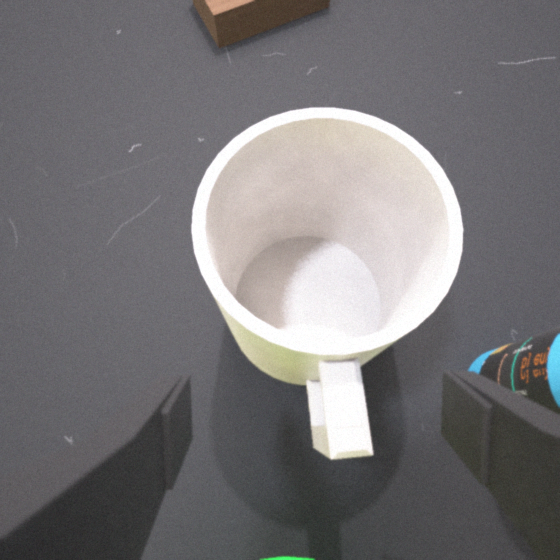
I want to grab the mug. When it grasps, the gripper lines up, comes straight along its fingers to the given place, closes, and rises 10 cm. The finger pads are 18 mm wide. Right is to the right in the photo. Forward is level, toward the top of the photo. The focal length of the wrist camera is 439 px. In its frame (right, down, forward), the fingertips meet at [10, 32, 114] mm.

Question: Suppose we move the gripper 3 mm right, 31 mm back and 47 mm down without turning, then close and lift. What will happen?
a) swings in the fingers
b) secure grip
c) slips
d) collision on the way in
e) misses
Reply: e
